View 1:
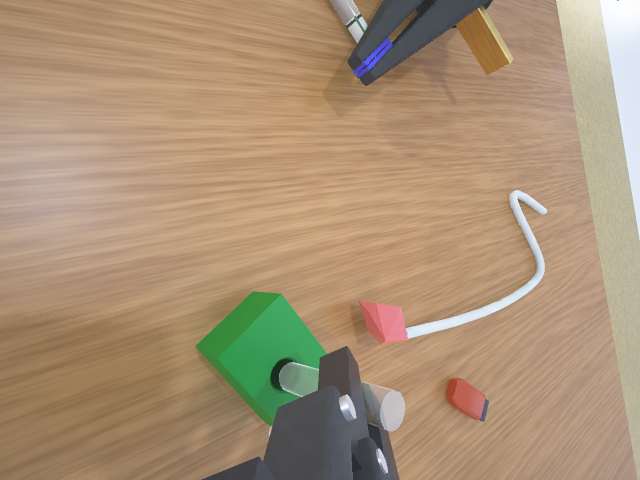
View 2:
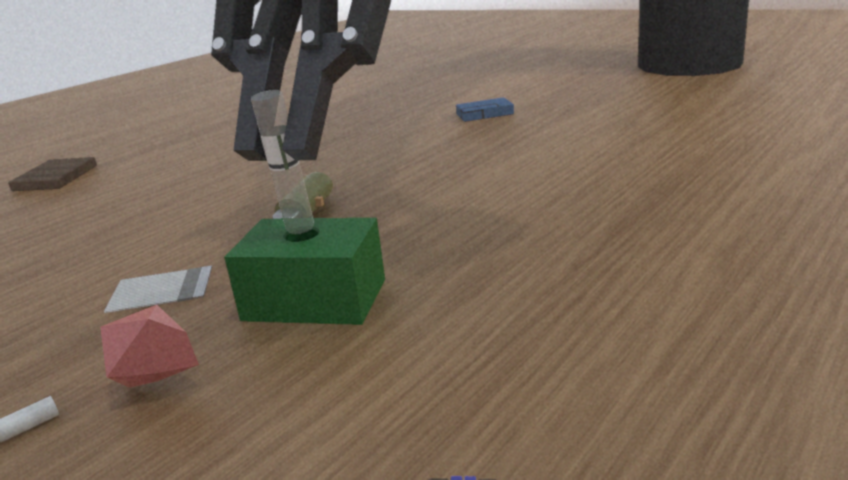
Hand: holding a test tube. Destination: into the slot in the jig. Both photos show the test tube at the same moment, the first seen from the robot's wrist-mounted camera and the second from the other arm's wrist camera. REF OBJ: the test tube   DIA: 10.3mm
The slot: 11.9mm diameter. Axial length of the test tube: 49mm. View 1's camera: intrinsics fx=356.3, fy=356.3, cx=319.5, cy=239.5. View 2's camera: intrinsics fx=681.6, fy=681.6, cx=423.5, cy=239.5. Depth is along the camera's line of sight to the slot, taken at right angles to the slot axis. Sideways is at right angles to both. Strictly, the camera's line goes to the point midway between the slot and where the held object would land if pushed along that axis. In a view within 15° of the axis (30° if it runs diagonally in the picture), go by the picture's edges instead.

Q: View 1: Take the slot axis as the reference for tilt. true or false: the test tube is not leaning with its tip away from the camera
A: true
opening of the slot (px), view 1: (285, 375)
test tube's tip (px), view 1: (289, 376)
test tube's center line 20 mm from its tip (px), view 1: (323, 387)
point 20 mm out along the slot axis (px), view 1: (315, 388)
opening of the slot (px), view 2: (301, 233)
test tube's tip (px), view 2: (300, 227)
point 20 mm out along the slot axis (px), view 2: (291, 182)
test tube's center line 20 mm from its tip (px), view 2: (287, 177)
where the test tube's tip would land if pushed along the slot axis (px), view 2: (301, 234)
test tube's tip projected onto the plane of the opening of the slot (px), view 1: (285, 374)
